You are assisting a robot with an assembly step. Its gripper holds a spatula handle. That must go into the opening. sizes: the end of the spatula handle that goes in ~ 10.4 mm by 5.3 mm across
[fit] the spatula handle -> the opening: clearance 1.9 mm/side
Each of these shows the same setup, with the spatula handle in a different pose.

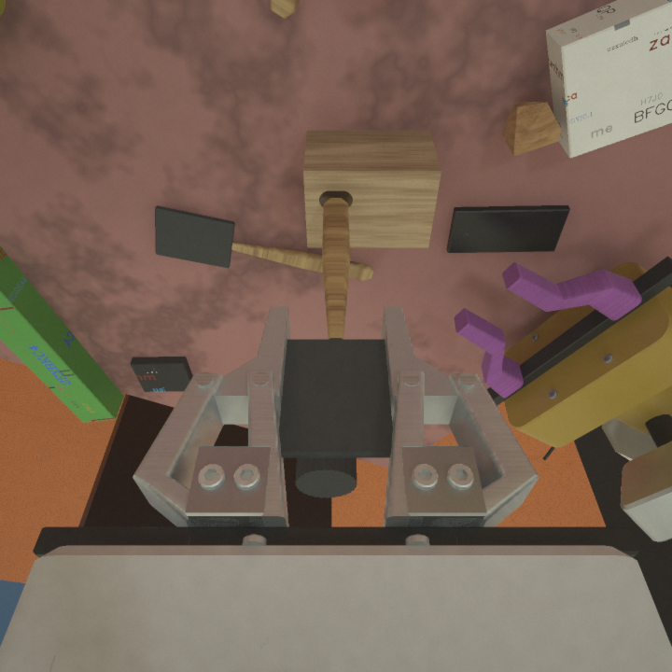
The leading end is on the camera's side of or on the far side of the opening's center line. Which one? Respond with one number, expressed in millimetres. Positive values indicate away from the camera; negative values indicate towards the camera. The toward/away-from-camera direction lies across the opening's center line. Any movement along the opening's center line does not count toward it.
0.0
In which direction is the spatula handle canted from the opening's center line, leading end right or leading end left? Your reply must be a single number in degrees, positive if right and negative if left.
0
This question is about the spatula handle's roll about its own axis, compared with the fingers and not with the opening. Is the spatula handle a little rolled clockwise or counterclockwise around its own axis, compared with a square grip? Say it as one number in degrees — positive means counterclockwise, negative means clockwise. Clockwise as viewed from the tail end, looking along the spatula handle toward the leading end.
0

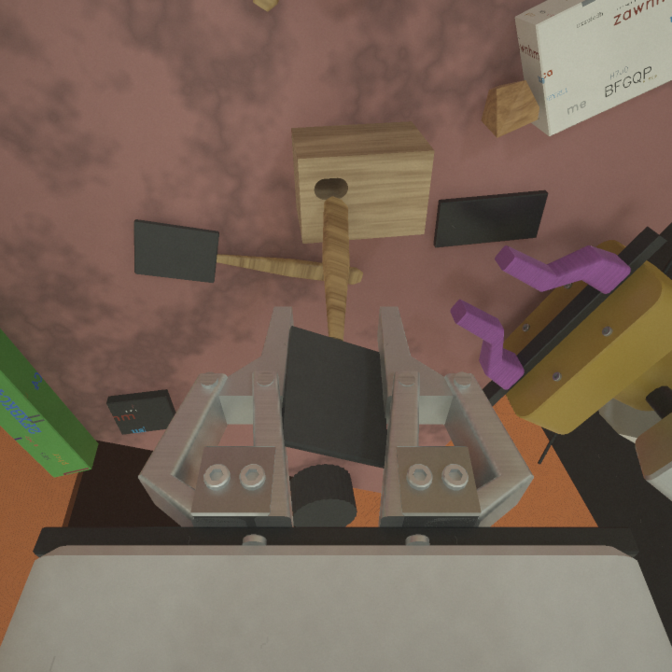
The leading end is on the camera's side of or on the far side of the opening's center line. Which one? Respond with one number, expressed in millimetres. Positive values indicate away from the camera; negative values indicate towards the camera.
5.6
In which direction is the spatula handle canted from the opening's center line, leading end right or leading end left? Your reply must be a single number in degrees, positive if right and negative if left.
9
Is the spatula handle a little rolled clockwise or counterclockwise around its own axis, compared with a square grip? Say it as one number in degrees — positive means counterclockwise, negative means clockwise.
-24

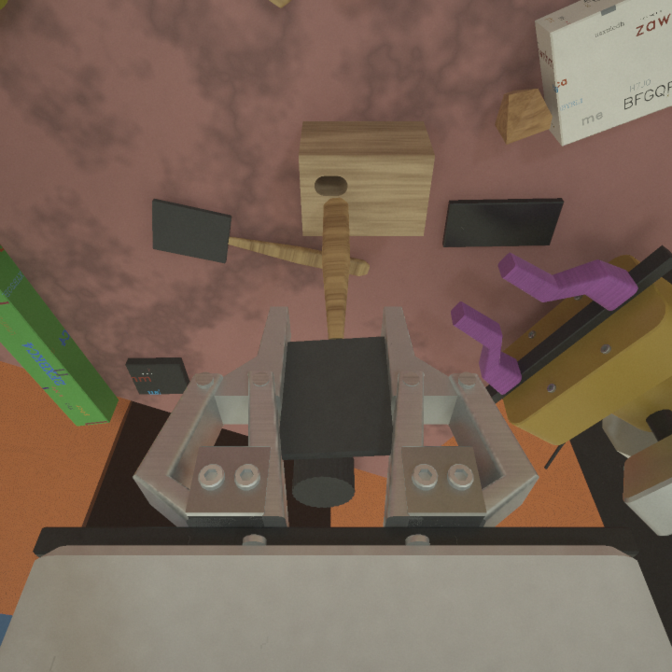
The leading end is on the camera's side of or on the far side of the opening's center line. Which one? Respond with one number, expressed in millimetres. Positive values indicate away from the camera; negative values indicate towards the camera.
3.4
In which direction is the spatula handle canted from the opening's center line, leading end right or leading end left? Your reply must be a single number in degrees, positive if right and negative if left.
0
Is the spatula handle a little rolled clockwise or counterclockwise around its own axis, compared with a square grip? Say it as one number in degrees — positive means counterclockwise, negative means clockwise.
5

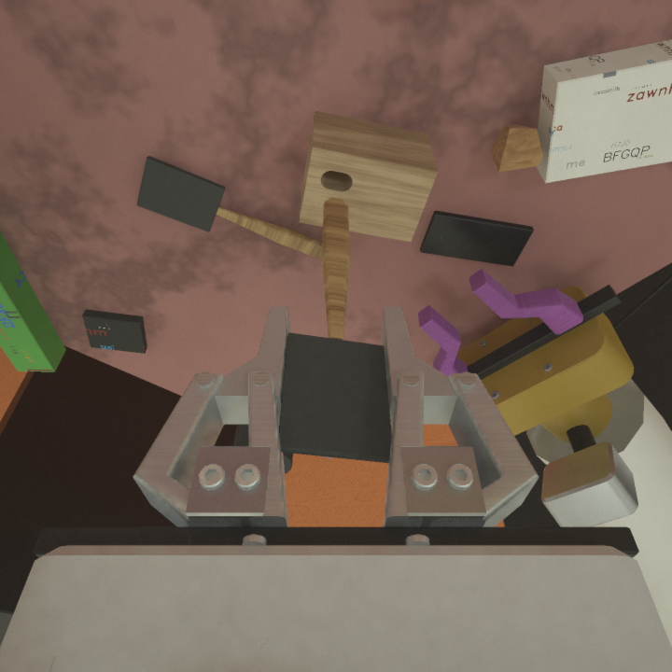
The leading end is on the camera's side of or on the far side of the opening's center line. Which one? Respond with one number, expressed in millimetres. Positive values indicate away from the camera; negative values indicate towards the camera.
0.0
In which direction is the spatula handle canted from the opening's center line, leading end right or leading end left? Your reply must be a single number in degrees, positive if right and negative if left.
0
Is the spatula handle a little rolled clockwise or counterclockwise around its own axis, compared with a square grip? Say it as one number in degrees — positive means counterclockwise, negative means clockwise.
-12

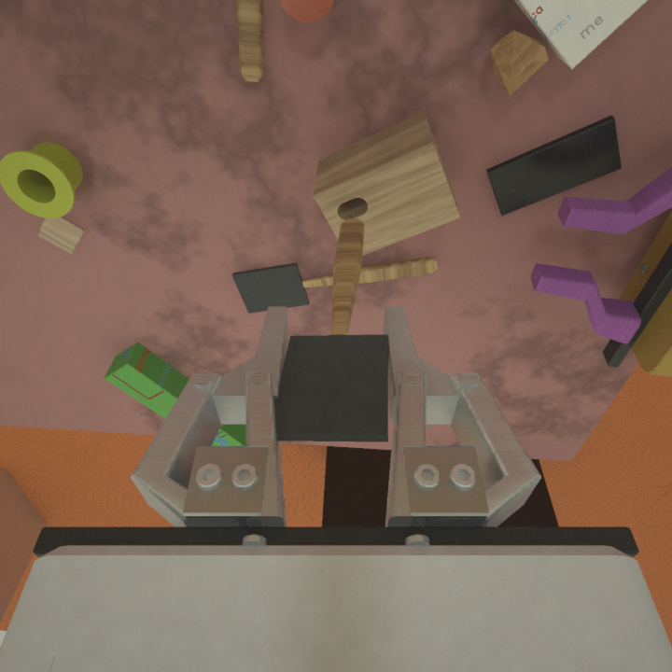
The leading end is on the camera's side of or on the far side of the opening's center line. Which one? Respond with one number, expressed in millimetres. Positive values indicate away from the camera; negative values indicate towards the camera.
-0.2
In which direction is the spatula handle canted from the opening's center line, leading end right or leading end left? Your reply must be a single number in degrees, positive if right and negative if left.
2
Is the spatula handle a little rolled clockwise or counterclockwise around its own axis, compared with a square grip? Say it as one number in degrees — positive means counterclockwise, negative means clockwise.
5

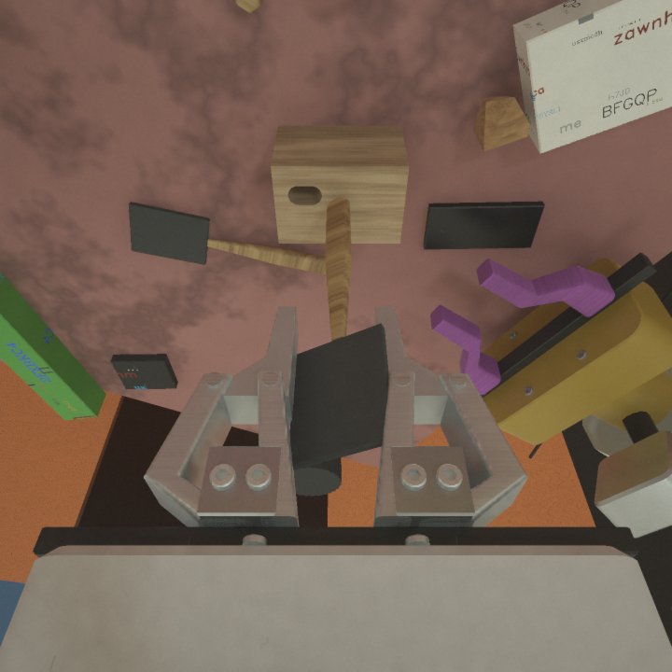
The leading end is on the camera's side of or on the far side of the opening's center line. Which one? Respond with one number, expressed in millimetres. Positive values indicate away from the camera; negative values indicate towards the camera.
0.9
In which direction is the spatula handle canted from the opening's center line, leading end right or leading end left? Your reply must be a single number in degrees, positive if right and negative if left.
0
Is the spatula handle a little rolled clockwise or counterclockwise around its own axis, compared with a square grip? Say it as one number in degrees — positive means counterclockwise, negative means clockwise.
29

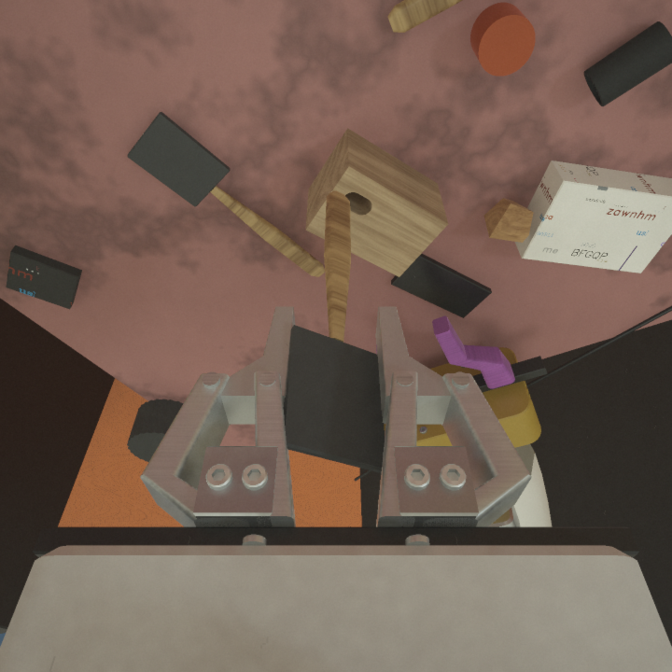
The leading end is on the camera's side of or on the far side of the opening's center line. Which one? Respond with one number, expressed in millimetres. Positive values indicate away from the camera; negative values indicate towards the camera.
-12.7
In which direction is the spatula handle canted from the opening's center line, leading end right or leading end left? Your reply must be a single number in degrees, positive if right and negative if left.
1
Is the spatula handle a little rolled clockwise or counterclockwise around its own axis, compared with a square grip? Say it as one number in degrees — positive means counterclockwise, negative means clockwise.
-28

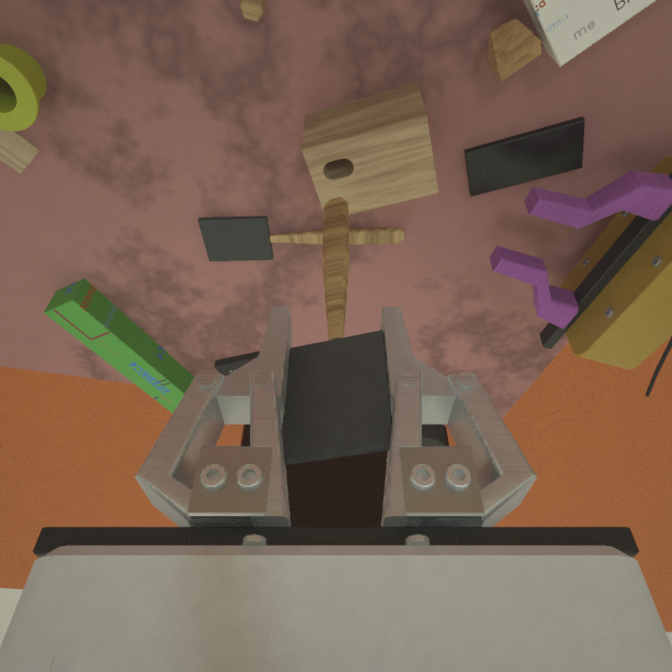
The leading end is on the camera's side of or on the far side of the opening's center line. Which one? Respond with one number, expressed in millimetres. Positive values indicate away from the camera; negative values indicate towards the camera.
0.3
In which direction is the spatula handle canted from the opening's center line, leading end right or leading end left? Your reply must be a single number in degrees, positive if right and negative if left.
0
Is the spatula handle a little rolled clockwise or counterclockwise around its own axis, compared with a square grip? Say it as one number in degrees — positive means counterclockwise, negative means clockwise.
16
